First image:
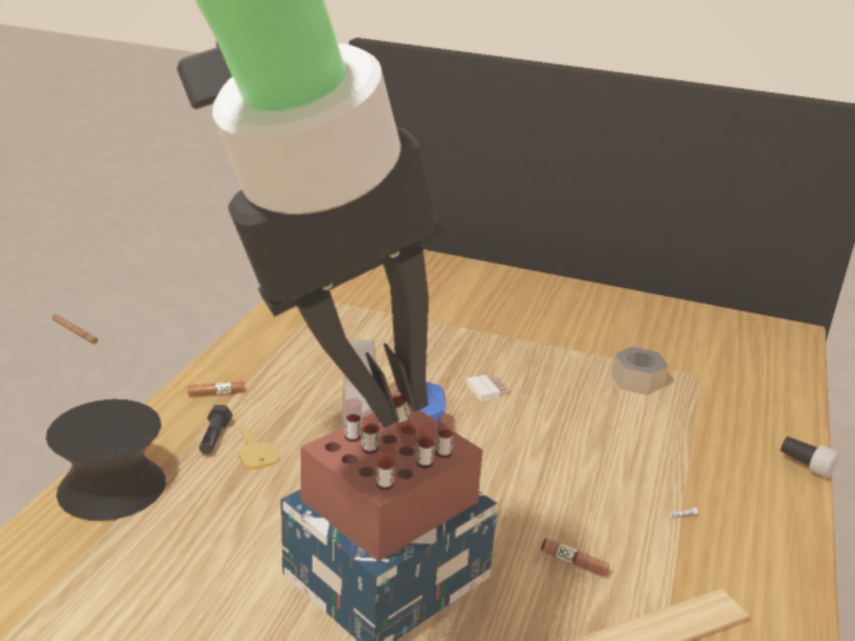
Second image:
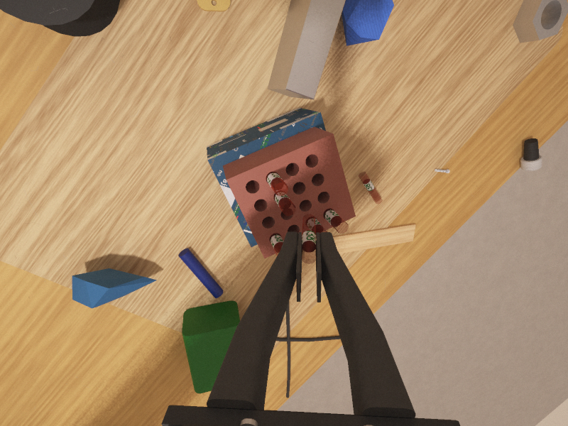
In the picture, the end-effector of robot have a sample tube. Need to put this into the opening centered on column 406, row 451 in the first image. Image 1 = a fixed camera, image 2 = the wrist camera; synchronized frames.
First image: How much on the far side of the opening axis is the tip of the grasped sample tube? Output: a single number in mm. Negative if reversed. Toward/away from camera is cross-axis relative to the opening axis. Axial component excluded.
-5.3
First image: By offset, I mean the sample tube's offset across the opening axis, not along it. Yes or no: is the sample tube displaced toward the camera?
Yes
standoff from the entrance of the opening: 10.4 mm
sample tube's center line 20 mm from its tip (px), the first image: (402, 417)
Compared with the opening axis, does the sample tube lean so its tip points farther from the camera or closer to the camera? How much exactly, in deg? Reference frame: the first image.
14° farther
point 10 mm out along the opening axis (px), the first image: (407, 436)
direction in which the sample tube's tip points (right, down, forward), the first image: [0.20, 0.73, 0.66]
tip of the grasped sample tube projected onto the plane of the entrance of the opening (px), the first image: (409, 457)
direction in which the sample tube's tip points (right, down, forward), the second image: [0.06, -0.50, 0.87]
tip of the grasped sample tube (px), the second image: (309, 218)
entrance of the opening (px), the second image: (305, 205)
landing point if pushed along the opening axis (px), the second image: (304, 212)
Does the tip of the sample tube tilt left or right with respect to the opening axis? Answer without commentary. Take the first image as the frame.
right
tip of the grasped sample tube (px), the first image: (410, 441)
